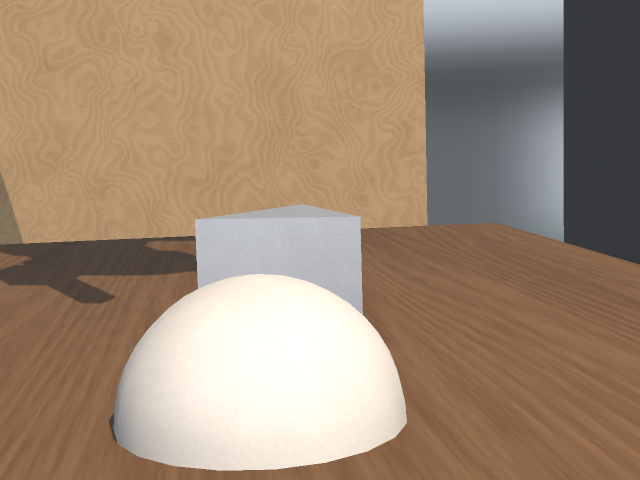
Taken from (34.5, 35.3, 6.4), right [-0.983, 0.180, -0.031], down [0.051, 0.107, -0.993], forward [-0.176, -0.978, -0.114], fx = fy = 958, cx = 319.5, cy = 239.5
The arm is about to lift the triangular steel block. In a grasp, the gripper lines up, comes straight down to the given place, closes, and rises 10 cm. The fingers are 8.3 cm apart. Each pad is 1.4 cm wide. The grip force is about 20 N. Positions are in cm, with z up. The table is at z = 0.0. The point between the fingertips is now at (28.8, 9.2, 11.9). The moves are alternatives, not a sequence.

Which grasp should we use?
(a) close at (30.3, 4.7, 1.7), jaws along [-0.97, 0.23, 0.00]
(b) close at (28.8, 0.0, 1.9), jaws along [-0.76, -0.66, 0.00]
(a)

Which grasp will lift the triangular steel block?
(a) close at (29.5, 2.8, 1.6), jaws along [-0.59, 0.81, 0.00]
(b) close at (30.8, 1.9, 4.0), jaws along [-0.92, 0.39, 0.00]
(a)

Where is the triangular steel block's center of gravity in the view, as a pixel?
(288, 265)
